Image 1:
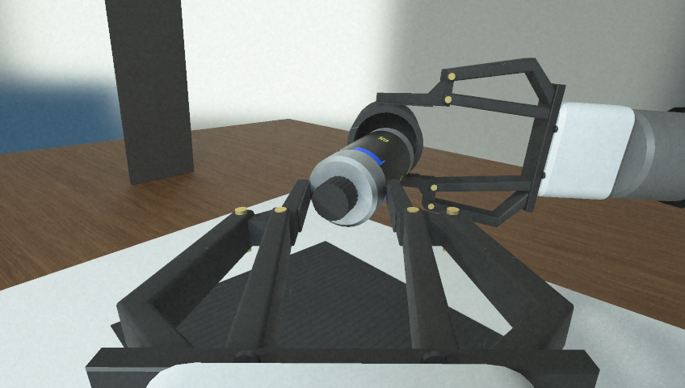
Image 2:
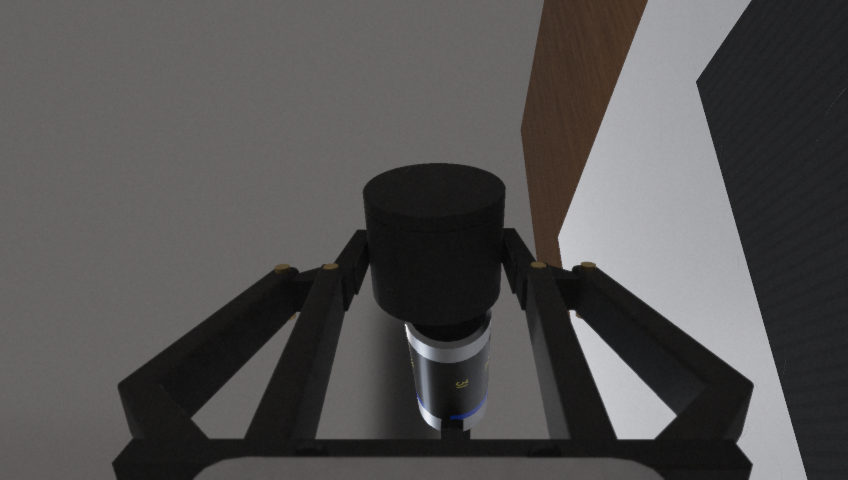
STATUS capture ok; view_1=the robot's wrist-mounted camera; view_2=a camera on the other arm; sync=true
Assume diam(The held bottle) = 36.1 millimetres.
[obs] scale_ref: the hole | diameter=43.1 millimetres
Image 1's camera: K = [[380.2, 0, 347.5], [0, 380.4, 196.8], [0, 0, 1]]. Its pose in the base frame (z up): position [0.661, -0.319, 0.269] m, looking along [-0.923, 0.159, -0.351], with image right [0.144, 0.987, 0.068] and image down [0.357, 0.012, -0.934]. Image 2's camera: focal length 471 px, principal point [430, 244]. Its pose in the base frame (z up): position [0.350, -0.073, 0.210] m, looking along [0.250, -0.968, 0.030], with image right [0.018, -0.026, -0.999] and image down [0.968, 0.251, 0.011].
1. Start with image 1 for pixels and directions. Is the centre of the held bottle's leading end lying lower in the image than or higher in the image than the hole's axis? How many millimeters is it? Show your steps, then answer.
Leading end at [387, 154], hole at [384, 144]
Gap along the axis ≈ 10.1 mm
Pushed straight in, it lands at [387, 151]
Its miss has a component of 6.4 px toward the bottom of the picture
Scale that way ≈ 1.45 px/mm
Offset = 6.4 / 1.45 = 4.4 mm
Final answer: Lower, 4.4 mm

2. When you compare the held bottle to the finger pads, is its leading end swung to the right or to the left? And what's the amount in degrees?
Right, 21°

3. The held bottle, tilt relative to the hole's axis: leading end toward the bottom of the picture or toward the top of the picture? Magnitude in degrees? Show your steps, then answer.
Leading end at [387, 154]
50 mm back along its center line: [361, 176]
If it were straight, that would be at [386, 177]
The difference has a component of 1.0 px toward the bottom of the picture
At about 1.77 px/mm, that's 1.0 / 1.77 = 0.6 mm
Its rear end leans asin(0.6 / 50) = 1° that way, so its leading end points toward the top of the picture
Final answer: Up, 1°

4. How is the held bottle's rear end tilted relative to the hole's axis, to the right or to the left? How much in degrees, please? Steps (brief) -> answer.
Leading end at [387, 154]
50 mm back along its center line: [361, 176]
If it were straight, that would be at [386, 177]
The difference has a component of 25.1 px to the left
At about 1.86 px/mm, that's 25.1 / 1.86 = 13.5 mm
Its rear end leans asin(13.5 / 50) = 16° that way, so its leading end points to the right
Final answer: Left, 16°
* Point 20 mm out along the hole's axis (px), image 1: [384, 151]
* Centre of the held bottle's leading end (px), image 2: [447, 308]
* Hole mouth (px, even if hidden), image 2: [436, 285]
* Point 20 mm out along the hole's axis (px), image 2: [437, 324]
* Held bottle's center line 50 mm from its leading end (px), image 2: [451, 372]
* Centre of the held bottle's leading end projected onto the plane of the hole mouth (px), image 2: [447, 288]

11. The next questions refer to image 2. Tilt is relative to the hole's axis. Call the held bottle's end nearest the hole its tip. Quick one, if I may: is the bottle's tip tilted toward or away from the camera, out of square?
Toward

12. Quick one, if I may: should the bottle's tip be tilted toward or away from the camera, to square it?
Away
